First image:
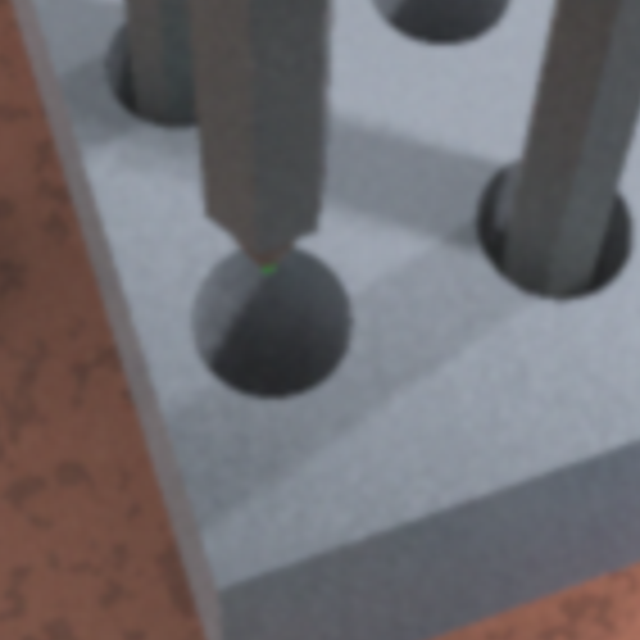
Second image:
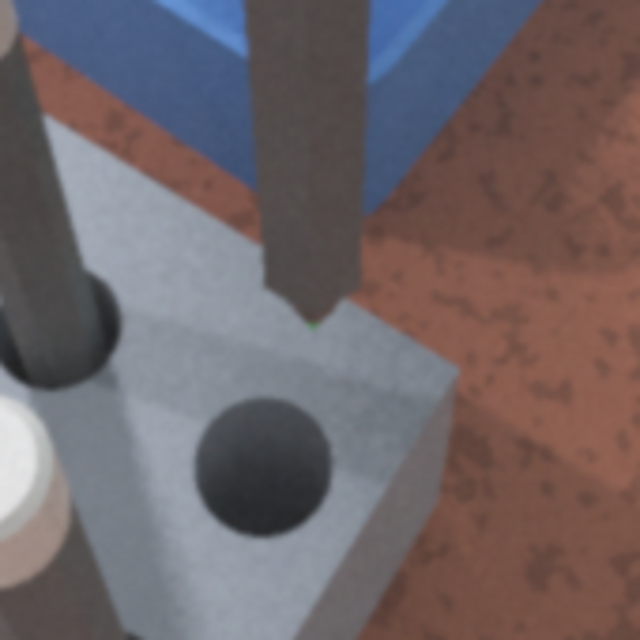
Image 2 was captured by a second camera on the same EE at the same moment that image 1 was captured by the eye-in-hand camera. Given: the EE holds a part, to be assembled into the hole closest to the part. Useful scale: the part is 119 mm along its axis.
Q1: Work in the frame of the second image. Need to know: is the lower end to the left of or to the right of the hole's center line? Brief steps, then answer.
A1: Lower end at (313, 324), hole at (263, 465)
Gap along the axis ≈ 30.8 mm
Pushed straight in, it lands at (315, 428)
Its miss has a component of 54.4 px to the right
Scale that way ≈ 8.34 px/mm
Offset = 54.4 / 8.34 = 6.5 mm
=> Right

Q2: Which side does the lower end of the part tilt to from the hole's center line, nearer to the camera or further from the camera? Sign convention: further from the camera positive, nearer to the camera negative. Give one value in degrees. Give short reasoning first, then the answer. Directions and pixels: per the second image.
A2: If it were straight, the part would be seen about 23° from end-on
It's seen about 23° from end-on
Its tail end leans 23 - 23 = 0°
=> 0

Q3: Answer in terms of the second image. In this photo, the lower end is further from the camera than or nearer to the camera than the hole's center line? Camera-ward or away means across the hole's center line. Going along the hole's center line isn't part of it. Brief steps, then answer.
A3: The second image: lower end at (313, 324), hole at (263, 465)
The first image: lower end at (267, 267), hole at (271, 319)
Let g be the gap along the axis, d the offset away from the second image's camera, and s the offset to the right in the second image
s ≈ 6.5 mm
In the second image it looks 13.4 mm out along the axis: 0.32 g + 0.95 d - 0.05 s = 13.4
In the first image it looks 4.4 mm out along the axis: 0.37 g - 0.53 d - 0.76 s = 4.4
Solving: g = 31.0 mm, d = 4.0 mm
=> Further
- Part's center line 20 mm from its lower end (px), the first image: (265, 163)
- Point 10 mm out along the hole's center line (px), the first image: (271, 279)
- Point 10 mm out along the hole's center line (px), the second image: (260, 435)
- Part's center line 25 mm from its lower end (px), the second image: (311, 214)
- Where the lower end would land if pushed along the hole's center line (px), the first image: (269, 393)

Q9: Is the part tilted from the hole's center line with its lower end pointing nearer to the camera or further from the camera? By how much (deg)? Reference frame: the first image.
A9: 0°
